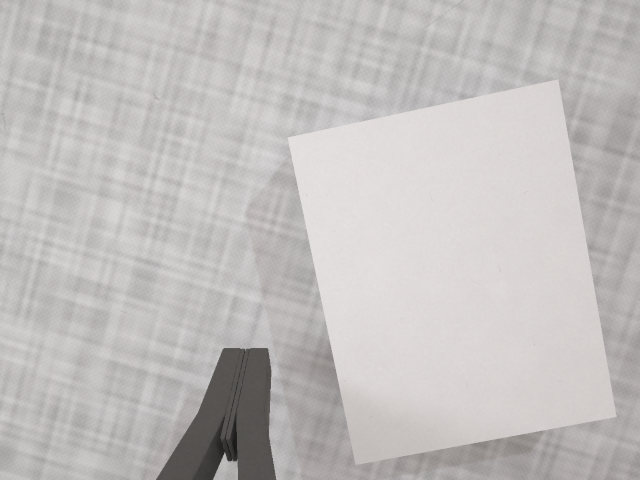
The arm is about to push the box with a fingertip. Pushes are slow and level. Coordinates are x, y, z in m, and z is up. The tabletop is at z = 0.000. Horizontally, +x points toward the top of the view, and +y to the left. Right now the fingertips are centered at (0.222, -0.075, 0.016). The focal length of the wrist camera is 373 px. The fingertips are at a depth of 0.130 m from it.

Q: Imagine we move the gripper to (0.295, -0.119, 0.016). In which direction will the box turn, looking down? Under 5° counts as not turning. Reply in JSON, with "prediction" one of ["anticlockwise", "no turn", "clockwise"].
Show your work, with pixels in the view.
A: The push goes from (247, 360) to (378, 147).
In the view, it goes mostly up.
The center of mass is at (443, 274). Projected to the push's height, it's at (449, 276).
The push's line passes left of the center of mass.
Pushing up, left of the center of mass, turns it clockwise.
Answer: {"prediction": "clockwise"}
